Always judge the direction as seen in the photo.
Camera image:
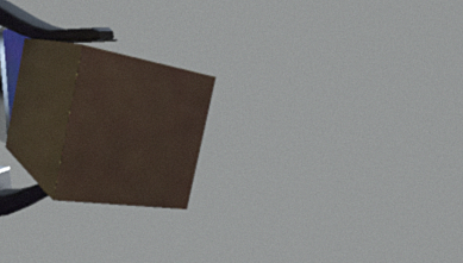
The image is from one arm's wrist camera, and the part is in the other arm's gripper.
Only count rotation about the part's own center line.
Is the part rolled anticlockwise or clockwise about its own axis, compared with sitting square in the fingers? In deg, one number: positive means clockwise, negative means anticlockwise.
16
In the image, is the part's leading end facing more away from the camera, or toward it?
Toward
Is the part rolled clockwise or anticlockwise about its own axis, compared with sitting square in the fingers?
Clockwise
